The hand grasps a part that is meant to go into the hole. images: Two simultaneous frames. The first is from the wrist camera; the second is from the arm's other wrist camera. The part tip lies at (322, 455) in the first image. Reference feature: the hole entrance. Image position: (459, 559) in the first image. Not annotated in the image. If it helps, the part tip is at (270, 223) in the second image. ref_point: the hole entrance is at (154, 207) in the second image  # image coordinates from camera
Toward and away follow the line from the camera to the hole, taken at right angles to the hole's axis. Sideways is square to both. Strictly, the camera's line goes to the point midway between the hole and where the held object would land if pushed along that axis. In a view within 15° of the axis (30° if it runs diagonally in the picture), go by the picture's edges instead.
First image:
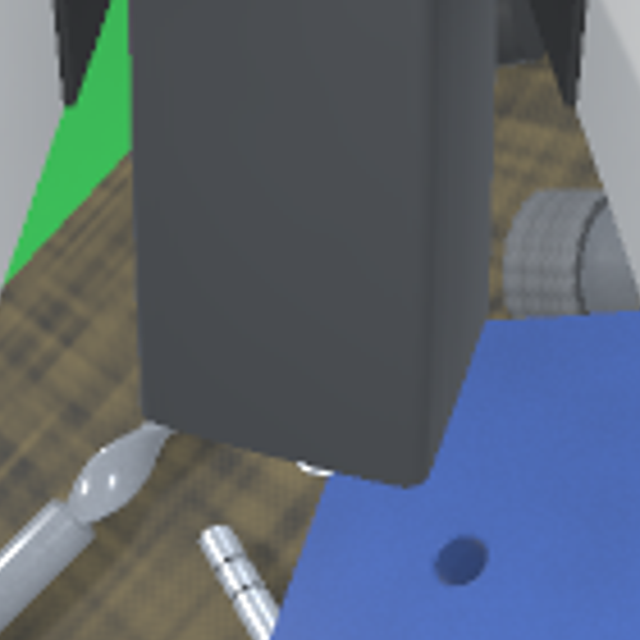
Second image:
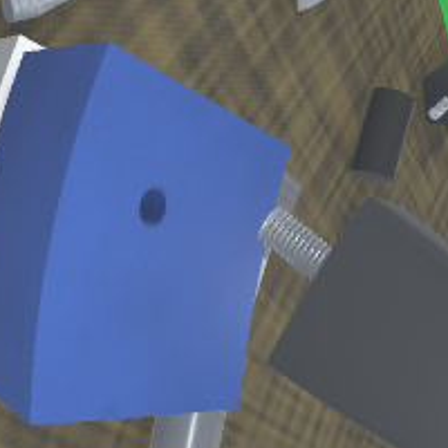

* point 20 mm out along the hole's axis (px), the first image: (379, 491)
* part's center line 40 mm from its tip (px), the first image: (323, 127)
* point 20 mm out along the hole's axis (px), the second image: (227, 223)
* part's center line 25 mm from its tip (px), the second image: (402, 323)
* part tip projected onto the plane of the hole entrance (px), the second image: (154, 199)
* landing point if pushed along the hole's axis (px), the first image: (448, 563)
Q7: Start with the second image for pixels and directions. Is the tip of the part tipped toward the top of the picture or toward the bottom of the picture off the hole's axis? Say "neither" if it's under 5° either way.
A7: up
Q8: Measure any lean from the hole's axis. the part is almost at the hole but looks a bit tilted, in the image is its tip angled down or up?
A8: its tip is angled up.
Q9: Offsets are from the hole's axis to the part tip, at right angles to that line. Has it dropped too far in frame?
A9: No
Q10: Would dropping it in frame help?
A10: Yes
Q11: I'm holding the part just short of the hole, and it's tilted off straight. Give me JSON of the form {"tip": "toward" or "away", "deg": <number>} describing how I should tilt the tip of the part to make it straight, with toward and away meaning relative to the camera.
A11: {"tip": "away", "deg": 19}
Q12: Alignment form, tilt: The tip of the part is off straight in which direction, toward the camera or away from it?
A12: The tip is off straight by 19° toward the camera.
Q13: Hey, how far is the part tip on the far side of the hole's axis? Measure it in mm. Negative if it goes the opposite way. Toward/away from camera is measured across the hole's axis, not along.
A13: -0.4
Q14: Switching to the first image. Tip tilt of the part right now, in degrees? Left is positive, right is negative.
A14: +29°
